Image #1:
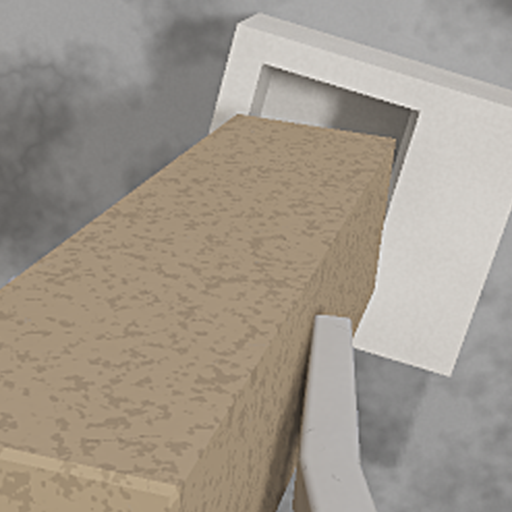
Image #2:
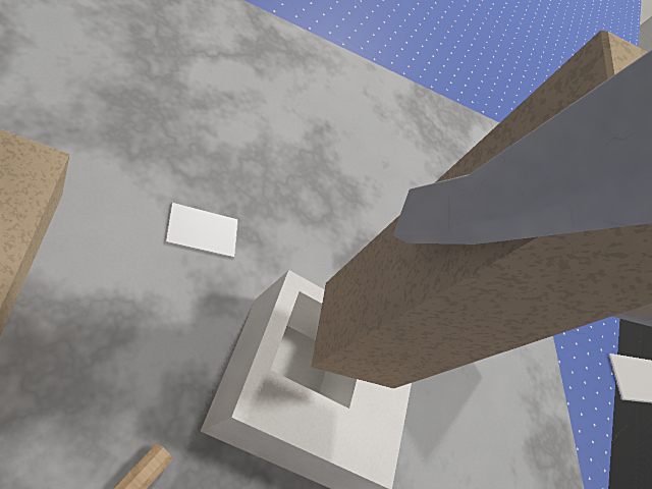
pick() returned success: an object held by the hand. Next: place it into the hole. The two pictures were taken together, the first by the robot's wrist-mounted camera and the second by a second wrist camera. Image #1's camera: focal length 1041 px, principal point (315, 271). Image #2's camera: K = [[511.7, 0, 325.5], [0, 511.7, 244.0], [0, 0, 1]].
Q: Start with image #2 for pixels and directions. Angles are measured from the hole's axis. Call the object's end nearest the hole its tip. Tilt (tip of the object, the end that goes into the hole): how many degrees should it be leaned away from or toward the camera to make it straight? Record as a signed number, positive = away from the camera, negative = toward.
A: -8°
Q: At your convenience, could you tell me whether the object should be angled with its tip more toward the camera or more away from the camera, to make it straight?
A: Toward
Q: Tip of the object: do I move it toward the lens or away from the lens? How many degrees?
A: Toward the lens, 8°
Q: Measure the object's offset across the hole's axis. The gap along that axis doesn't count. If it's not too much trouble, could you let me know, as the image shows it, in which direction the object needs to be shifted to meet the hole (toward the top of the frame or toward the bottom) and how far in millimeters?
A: Toward the top of the frame, 1.5 mm
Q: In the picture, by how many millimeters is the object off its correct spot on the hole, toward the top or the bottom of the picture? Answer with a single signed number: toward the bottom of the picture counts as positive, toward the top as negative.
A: +1.5 mm
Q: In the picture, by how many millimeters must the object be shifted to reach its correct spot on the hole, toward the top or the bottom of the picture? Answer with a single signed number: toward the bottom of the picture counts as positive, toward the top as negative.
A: -1.5 mm
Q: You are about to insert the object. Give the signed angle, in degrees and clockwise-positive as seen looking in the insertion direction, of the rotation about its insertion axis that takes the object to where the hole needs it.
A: +10°
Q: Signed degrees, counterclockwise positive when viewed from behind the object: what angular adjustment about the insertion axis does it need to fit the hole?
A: -10
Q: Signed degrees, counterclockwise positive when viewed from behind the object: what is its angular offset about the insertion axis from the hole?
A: +10
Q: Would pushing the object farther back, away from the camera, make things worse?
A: No
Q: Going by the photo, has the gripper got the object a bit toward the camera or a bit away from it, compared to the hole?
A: A bit toward the camera, 1.1 mm.
